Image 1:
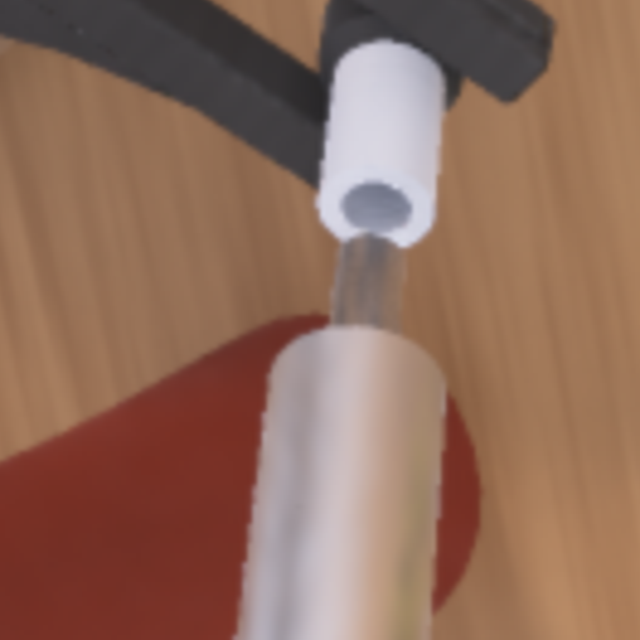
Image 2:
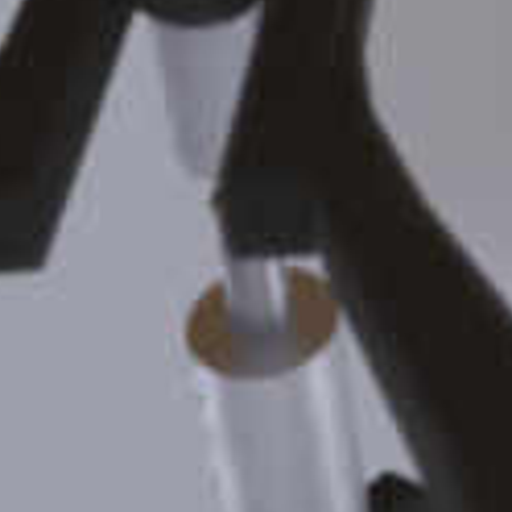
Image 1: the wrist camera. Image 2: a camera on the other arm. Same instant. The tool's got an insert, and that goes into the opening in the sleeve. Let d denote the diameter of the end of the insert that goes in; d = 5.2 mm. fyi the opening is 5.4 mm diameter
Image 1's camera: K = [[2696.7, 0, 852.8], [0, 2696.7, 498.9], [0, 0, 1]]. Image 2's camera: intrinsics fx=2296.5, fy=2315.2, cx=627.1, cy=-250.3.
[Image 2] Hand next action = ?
It's lined up and straight, so push it straight in.
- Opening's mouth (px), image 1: (376, 208)
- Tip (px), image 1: (371, 256)
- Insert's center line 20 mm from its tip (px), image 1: (352, 451)
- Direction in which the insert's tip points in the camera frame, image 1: [-0.05, -0.75, 0.66]
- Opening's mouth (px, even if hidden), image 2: (231, 142)
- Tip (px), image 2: (241, 195)
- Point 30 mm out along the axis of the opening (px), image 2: (276, 413)
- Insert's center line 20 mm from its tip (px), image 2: (272, 374)
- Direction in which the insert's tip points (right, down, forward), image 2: [-0.04, -0.85, -0.53]
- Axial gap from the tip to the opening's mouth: 5.4 mm
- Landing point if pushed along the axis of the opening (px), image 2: (232, 142)
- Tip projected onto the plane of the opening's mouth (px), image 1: (376, 208)
